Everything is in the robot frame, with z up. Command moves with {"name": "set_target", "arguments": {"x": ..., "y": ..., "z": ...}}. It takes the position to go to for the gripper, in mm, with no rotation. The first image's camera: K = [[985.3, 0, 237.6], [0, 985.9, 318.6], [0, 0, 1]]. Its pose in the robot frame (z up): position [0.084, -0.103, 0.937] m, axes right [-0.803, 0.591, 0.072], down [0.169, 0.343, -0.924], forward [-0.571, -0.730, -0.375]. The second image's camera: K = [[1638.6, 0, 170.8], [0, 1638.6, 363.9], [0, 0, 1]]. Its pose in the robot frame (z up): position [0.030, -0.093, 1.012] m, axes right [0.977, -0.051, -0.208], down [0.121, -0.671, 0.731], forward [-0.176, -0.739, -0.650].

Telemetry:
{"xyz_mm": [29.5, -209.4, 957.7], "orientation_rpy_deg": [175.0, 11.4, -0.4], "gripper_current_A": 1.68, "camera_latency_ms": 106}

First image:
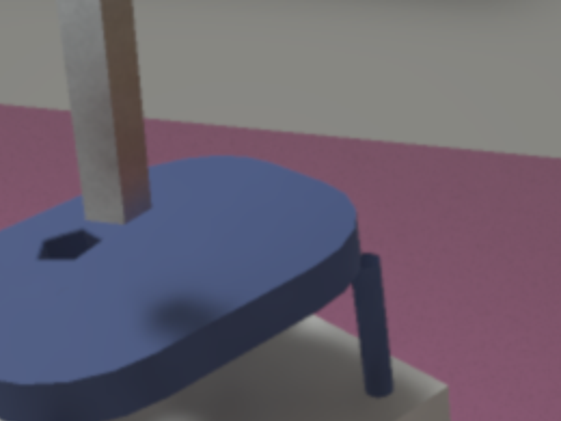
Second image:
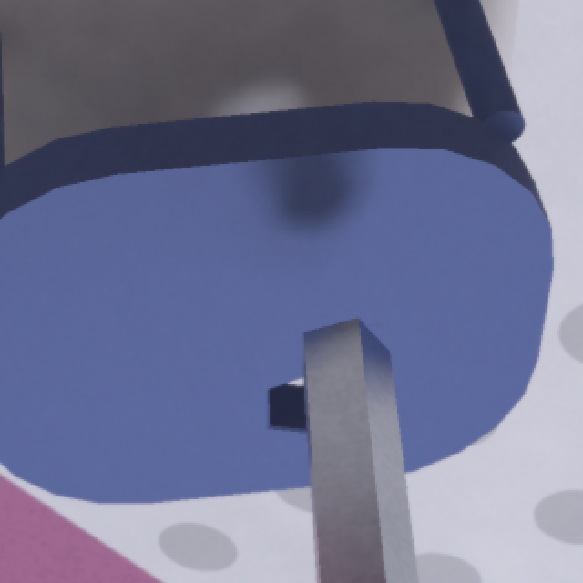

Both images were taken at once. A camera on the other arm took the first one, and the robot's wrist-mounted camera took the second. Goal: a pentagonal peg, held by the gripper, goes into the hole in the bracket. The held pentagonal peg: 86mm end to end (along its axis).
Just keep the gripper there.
{"name": "set_target", "arguments": {"x": 29.5, "y": -209.4, "z": 957.7}}
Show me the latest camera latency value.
106 ms
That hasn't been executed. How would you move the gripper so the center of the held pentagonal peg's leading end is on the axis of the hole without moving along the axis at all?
{"name": "set_target", "arguments": {"x": 28.4, "y": -233.8, "z": 958.0}}
